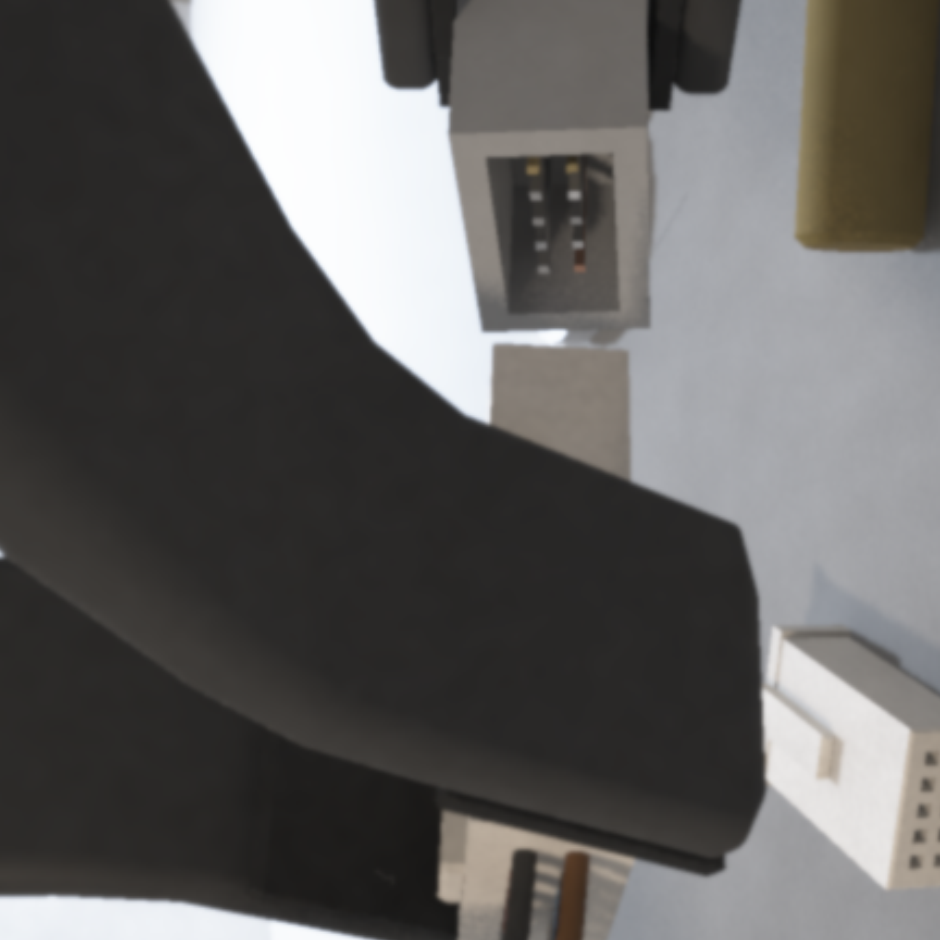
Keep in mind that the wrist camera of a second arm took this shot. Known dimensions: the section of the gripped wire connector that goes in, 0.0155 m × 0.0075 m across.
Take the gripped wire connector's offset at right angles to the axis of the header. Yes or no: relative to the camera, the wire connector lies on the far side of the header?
No

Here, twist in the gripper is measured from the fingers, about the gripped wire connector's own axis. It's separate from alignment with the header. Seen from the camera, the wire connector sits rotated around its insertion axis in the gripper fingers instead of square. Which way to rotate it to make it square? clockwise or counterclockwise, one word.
clockwise

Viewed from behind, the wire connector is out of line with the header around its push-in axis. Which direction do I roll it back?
Counterclockwise

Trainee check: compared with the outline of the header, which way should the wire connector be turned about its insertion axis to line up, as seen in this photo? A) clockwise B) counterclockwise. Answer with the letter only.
B

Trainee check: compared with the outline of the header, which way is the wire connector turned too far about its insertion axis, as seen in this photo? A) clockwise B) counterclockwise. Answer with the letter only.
A

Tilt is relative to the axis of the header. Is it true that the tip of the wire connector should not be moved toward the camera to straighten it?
No

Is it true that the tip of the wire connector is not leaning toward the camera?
Yes
